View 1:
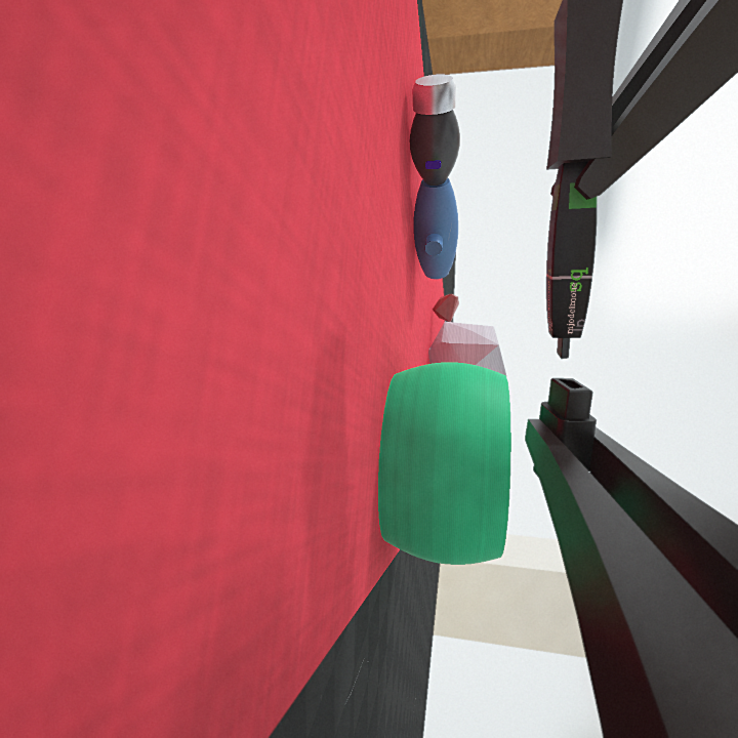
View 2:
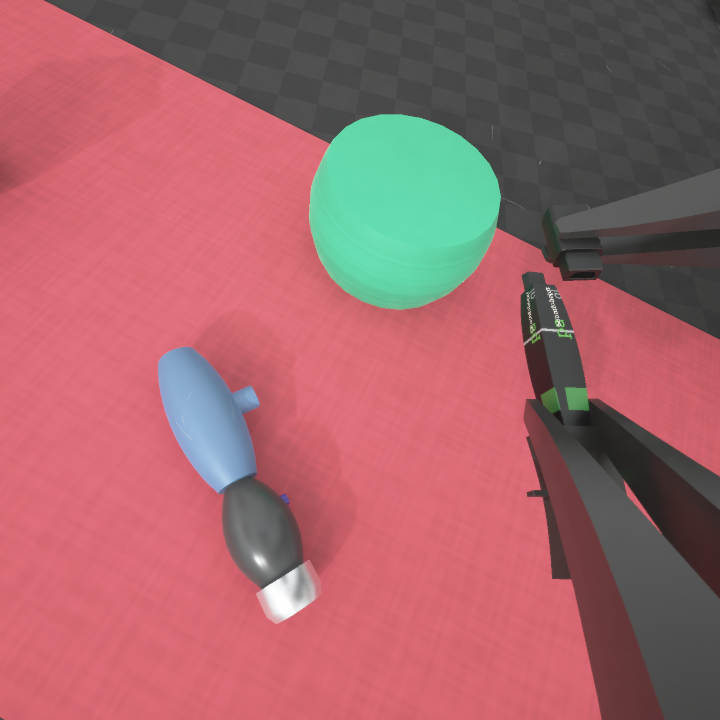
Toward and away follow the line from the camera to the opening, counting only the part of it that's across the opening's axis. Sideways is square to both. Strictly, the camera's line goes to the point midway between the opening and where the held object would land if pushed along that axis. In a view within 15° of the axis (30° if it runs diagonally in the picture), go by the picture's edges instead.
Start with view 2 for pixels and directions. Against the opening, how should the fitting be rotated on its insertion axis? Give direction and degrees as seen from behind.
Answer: Anticlockwise 13°
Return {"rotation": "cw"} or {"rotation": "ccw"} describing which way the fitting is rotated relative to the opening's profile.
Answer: {"rotation": "cw"}
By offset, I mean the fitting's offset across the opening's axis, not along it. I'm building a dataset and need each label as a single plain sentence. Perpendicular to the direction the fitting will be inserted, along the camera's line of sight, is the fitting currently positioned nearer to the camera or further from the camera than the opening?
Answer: It is positioned nearer to the camera.
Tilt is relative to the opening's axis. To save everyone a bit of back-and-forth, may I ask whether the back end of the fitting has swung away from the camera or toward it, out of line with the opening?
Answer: Away
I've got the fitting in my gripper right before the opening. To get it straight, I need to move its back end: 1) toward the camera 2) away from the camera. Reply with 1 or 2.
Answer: 1
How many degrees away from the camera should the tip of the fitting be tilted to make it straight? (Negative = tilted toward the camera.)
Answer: 4°
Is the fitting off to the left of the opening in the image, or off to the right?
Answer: It's off to the left.
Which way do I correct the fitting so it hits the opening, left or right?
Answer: right
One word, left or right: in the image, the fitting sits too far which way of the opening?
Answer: left
